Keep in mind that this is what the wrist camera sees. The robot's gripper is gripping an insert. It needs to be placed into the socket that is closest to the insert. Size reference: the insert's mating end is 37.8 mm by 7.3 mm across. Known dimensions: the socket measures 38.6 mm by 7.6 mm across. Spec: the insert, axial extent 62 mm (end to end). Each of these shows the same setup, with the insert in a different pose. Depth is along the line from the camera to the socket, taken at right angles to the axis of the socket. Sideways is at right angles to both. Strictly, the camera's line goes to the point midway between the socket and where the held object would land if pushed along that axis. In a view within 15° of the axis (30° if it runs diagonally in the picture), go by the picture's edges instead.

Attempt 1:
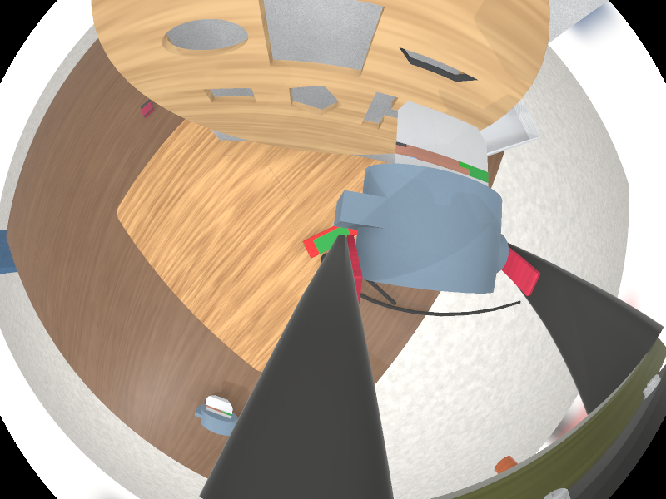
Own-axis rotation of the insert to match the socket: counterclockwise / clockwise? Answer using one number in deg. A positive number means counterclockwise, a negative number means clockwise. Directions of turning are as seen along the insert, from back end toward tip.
0
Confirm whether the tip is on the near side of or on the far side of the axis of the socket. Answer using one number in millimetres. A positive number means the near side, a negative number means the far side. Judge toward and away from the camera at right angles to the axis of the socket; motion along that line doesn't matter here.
0.0
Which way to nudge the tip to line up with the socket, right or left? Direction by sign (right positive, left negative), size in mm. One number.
0.0
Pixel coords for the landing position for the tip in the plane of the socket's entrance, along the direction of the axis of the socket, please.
x=437, y=67
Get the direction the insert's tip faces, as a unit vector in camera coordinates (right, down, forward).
[0.14, -0.99, -0.01]

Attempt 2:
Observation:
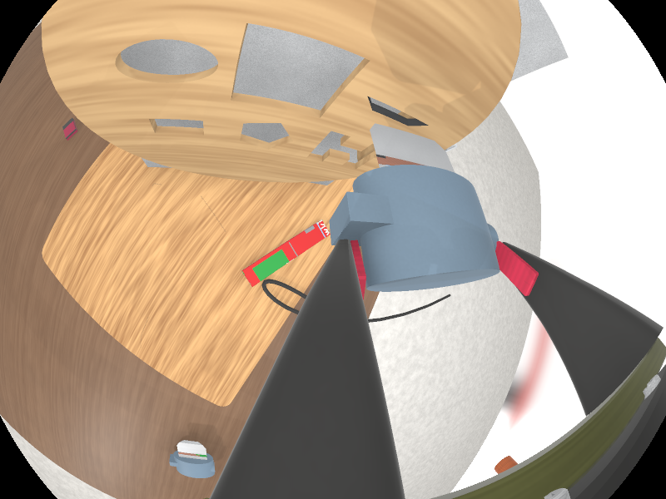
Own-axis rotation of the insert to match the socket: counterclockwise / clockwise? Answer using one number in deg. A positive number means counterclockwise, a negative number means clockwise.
-10
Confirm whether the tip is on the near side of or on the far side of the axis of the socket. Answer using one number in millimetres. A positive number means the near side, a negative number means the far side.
+6.4
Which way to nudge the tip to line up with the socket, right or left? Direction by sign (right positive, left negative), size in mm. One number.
-2.2
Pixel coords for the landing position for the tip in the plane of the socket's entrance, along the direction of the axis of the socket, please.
x=400, y=106
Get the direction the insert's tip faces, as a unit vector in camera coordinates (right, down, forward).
[-0.08, -0.94, 0.32]
